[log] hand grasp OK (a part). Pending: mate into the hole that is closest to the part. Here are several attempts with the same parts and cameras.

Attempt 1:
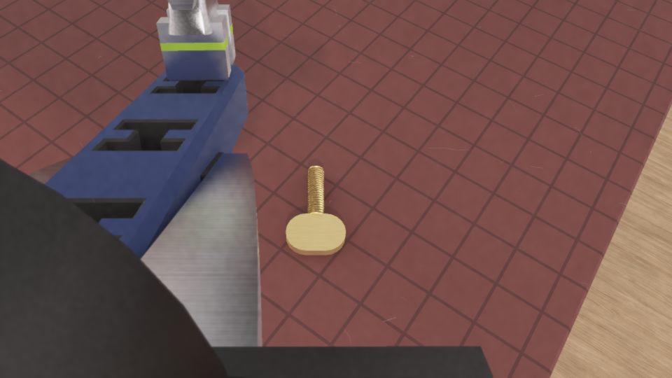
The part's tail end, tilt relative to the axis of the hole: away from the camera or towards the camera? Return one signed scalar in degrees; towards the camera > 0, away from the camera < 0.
6
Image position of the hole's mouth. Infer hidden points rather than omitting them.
(190, 83)
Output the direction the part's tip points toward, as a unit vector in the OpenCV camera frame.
[0.00, 0.82, 0.58]

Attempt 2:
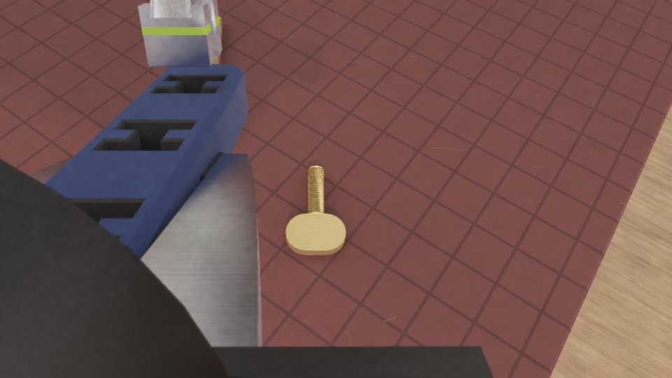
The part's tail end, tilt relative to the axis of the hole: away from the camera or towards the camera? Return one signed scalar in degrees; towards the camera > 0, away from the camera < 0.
0
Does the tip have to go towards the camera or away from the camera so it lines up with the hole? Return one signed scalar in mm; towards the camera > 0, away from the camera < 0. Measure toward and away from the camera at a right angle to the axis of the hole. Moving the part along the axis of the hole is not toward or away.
0.0
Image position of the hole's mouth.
(190, 83)
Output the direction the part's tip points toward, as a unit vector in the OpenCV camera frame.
[0.00, 0.88, 0.48]

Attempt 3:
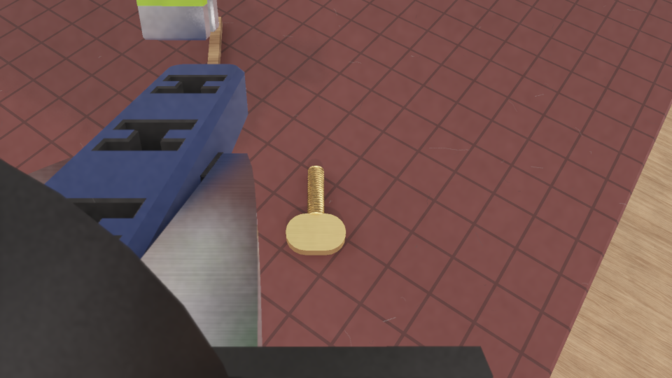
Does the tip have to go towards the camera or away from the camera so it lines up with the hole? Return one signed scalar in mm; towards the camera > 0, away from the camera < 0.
0.1
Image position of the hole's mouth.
(190, 83)
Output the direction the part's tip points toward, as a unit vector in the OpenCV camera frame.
[-0.01, 0.88, 0.48]

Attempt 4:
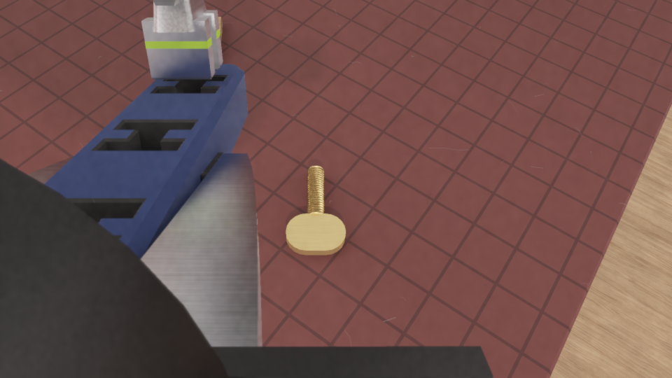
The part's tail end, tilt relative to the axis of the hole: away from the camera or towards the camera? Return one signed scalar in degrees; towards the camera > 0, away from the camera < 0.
0
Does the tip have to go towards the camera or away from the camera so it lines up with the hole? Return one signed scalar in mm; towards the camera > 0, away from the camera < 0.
2.7
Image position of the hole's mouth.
(190, 83)
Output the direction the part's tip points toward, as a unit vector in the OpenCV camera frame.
[0.00, 0.88, 0.48]

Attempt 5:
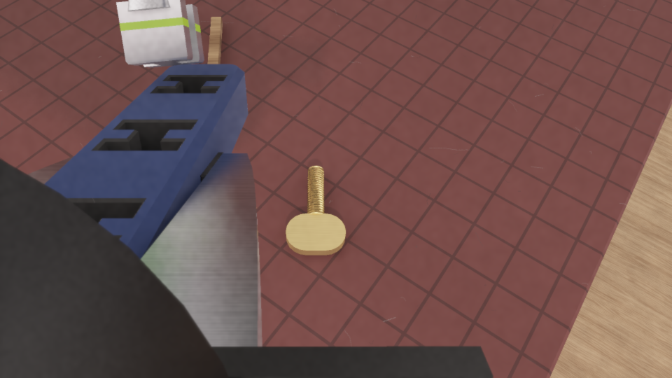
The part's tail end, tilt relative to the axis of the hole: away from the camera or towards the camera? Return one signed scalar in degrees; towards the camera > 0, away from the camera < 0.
-19
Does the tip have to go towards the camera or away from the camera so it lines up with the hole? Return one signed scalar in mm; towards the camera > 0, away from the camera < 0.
-0.1
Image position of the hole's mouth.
(190, 83)
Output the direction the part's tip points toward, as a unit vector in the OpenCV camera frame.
[0.09, 0.98, 0.18]

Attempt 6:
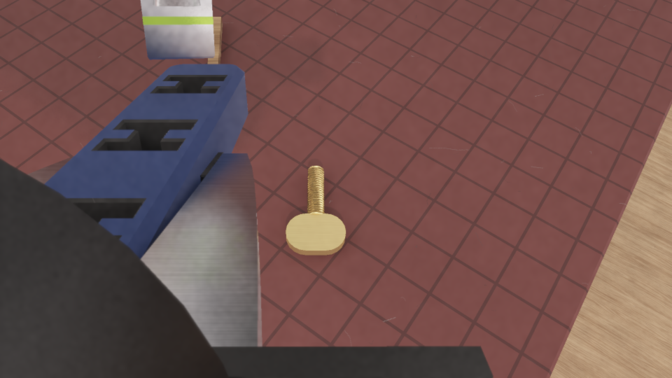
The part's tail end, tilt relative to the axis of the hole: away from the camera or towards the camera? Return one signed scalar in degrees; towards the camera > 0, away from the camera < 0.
1
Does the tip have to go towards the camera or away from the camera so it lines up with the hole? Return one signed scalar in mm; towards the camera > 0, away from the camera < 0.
-6.5
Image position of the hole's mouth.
(190, 83)
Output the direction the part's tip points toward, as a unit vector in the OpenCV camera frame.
[-0.06, 0.88, 0.48]

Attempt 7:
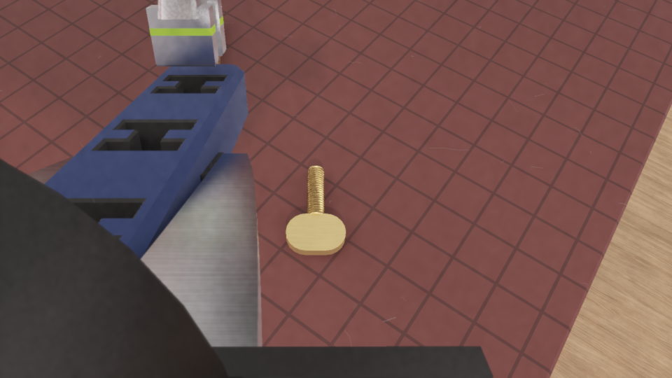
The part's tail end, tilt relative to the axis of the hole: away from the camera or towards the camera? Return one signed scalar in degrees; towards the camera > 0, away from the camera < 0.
1
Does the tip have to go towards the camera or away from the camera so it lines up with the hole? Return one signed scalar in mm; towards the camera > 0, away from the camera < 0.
6.2
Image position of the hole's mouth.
(190, 83)
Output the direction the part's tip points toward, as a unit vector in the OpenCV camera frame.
[0.00, 0.87, 0.50]
